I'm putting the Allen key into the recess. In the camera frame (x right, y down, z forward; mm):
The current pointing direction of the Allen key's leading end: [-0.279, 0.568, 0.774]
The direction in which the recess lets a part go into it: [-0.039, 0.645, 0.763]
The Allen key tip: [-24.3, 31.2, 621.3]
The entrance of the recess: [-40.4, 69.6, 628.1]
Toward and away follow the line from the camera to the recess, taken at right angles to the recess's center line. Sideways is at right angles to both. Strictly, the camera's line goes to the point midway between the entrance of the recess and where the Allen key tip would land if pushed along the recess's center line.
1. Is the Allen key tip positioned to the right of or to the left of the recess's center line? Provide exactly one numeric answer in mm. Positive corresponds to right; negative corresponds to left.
15.8
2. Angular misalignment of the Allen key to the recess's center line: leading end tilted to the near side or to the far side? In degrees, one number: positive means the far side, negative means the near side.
4
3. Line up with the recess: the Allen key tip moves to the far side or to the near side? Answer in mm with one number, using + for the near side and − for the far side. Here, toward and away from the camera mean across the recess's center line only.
24.4
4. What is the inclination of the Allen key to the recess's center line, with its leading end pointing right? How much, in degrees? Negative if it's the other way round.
-14
